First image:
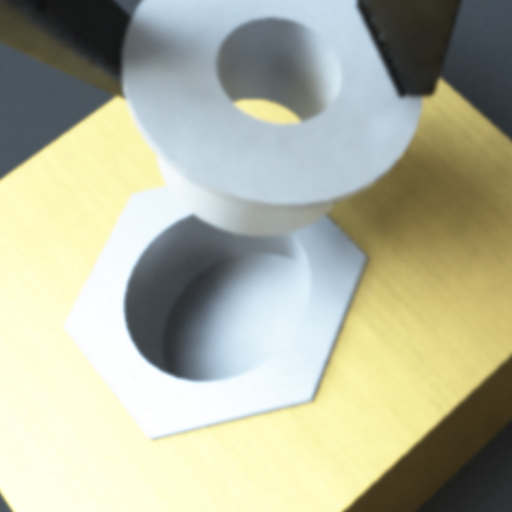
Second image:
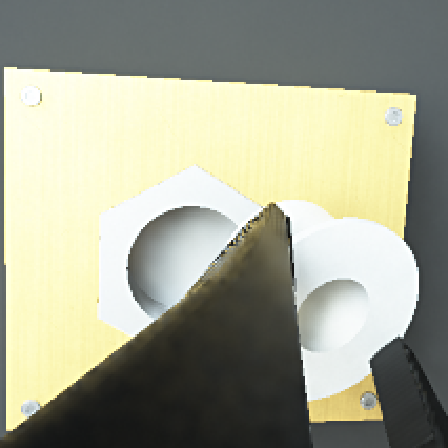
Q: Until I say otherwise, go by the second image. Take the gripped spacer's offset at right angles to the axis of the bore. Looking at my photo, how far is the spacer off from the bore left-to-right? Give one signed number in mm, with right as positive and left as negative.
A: +17.9 mm

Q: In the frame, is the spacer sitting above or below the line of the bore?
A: Above

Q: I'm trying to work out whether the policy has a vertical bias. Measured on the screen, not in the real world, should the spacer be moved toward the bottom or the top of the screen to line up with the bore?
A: Bottom

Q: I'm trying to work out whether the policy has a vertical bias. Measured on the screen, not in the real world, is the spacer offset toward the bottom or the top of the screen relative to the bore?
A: Top

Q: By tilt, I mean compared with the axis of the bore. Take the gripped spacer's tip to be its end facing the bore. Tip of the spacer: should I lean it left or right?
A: Right.

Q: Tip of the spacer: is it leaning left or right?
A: Left.

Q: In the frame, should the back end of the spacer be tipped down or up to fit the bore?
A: up

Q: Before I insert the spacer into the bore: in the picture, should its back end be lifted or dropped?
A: Lifted

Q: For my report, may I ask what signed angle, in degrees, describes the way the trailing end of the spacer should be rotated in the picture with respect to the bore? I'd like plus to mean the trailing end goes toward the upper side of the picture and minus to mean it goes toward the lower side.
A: +16°
